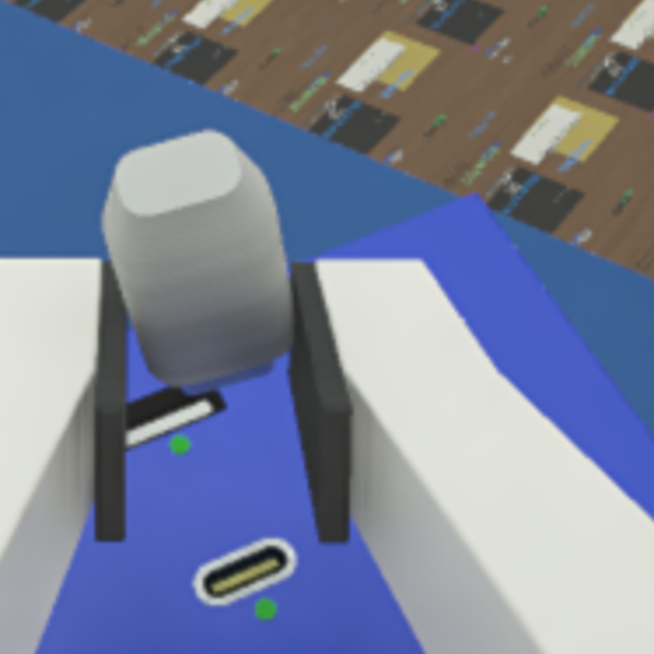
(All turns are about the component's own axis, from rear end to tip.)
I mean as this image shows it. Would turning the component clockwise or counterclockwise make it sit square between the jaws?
clockwise
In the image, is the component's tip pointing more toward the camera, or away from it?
away
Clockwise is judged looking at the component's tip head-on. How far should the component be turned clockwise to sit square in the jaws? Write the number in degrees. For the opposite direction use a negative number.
-13
